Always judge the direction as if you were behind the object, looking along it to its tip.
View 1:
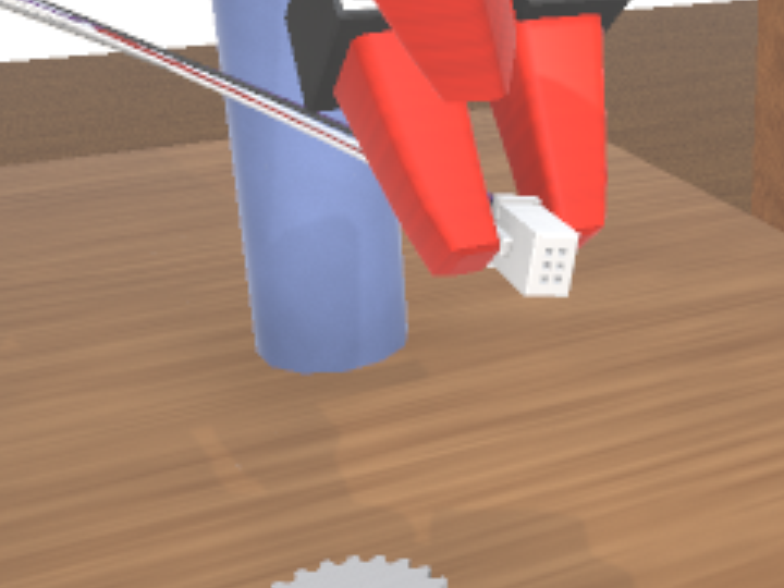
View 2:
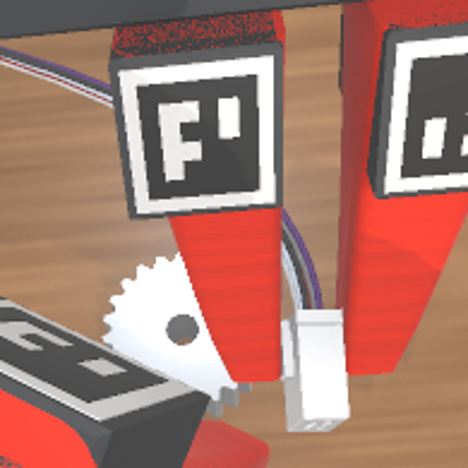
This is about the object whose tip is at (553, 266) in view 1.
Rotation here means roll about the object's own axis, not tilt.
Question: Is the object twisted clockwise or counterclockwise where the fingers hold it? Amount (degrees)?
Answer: Counterclockwise, 11°
